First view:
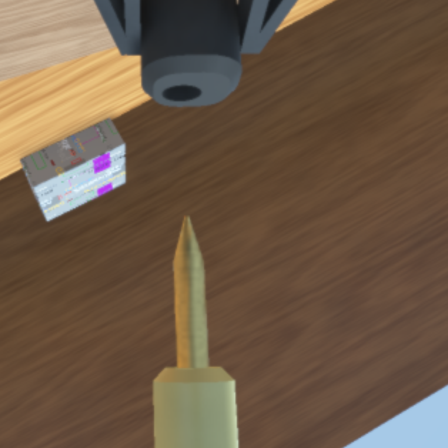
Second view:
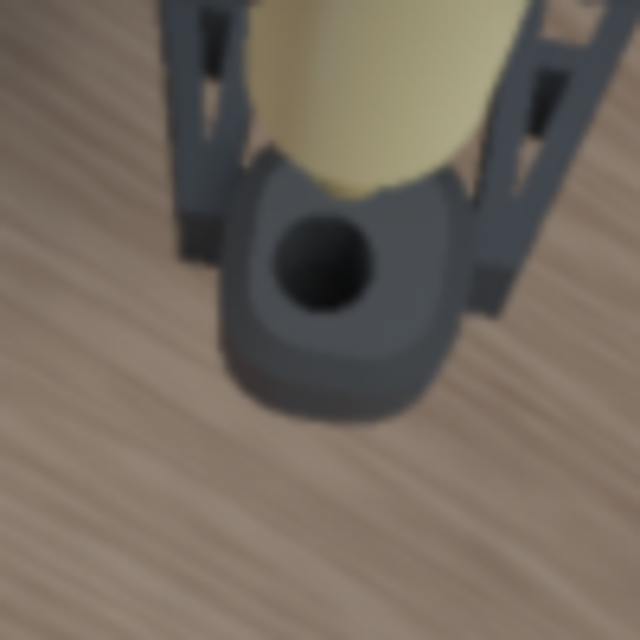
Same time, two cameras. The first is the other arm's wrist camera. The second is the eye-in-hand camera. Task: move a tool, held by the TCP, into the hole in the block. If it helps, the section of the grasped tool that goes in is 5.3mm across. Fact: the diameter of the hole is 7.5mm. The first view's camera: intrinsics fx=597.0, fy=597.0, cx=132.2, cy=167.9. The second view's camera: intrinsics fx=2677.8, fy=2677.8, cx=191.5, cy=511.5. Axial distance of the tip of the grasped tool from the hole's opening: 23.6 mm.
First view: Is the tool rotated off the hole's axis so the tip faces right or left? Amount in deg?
0°
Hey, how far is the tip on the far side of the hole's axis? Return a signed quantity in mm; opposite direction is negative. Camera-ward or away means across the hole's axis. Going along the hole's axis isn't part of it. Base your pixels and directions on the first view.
0
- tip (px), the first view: (186, 216)
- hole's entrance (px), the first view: (181, 93)
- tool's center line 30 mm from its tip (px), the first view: (194, 398)
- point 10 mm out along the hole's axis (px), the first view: (183, 143)
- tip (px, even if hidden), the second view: (341, 186)
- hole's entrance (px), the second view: (323, 263)
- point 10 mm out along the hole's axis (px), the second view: (330, 233)
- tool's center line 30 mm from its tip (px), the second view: (371, 52)
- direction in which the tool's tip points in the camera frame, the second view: [0.00, 0.12, 0.99]
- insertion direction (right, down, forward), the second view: [0.00, 0.12, 0.99]
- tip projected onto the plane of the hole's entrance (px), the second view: (323, 263)
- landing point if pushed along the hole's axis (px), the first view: (181, 93)
